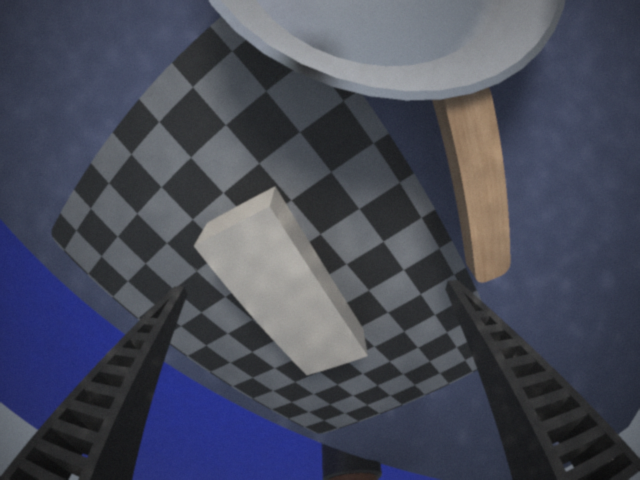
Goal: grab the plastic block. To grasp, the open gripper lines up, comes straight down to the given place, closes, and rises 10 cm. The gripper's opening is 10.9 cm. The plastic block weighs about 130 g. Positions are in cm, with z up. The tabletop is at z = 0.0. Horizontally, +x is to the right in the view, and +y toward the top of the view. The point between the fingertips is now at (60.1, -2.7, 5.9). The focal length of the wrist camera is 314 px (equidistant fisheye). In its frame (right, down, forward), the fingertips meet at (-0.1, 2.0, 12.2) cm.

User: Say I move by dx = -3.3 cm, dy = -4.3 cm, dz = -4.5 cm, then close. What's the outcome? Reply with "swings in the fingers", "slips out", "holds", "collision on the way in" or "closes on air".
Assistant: holds

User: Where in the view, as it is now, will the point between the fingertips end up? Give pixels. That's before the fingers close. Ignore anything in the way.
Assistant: (259, 296)

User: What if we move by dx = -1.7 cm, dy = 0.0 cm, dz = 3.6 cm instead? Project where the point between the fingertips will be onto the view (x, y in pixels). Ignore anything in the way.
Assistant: (262, 364)

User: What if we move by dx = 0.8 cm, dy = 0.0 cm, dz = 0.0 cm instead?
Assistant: (337, 291)

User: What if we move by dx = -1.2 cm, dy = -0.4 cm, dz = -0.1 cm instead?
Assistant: (286, 296)

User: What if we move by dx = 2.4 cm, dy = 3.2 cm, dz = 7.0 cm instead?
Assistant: (457, 399)

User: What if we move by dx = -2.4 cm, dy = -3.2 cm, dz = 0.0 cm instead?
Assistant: (264, 342)

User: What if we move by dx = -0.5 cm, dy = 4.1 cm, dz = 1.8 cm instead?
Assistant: (298, 220)

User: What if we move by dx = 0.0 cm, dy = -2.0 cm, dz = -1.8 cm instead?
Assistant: (316, 298)
